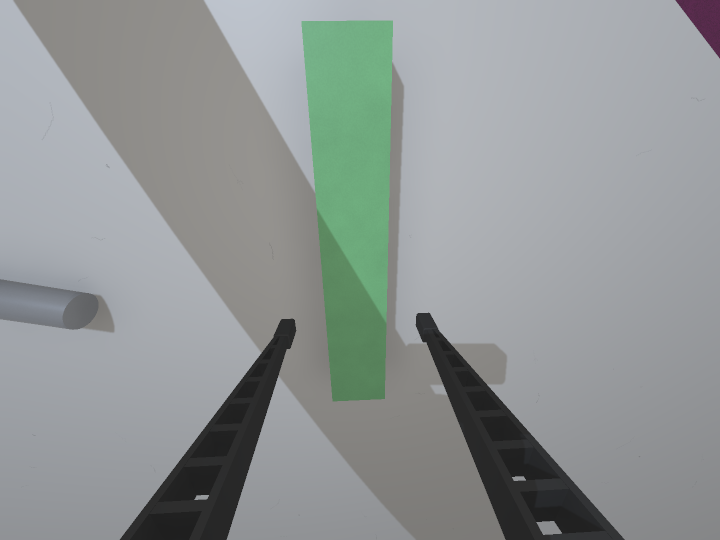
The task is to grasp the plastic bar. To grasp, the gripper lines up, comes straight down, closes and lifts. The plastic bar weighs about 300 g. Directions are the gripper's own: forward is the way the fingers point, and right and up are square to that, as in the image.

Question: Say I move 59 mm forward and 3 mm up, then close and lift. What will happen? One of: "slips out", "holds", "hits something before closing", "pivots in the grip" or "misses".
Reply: holds
